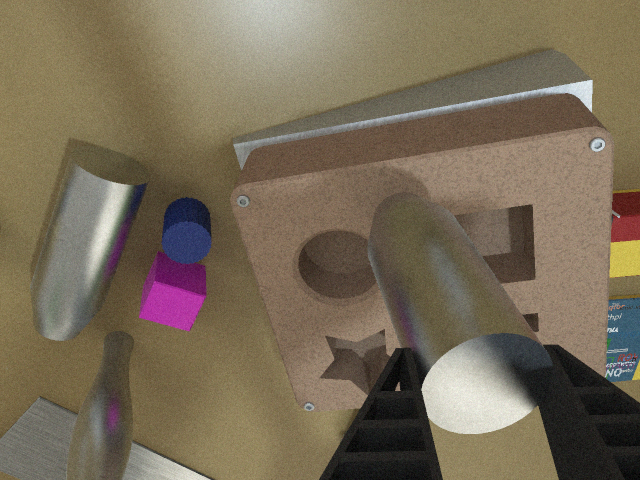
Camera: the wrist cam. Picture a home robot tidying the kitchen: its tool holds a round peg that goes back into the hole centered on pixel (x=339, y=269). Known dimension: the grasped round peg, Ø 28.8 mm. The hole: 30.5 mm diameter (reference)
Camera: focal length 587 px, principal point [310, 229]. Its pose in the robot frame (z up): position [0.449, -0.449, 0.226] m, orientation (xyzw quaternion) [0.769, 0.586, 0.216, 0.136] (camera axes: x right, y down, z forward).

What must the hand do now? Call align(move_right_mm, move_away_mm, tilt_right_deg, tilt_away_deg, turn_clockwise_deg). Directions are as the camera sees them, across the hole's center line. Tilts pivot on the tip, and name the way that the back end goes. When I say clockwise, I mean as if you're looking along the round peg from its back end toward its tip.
align(-20.8, 26.8, -12, 2, 0)
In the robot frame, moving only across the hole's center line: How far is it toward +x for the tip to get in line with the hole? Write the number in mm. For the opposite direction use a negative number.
22.5
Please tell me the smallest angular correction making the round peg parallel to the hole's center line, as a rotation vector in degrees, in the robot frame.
[12, 0, 0]
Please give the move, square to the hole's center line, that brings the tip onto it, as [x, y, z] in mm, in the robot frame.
[22.5, -24.5, -6.8]
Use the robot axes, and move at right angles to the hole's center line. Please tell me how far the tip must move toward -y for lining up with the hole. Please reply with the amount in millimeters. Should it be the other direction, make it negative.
24.5
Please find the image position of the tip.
[400, 217]
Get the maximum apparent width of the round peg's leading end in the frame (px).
57 px
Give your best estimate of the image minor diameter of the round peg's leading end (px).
48 px
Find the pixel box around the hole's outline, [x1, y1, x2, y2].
[297, 233, 381, 302]
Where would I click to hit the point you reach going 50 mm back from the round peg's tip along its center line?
[448, 311]
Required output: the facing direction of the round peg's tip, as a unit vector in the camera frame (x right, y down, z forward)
[-0.11, -0.49, 0.87]
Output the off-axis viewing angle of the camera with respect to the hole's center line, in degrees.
35 deg
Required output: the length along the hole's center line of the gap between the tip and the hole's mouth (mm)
8.4 mm
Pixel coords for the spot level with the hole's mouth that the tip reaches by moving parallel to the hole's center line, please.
[399, 205]
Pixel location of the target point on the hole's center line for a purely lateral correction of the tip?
[337, 282]
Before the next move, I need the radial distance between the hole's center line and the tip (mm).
33.9 mm
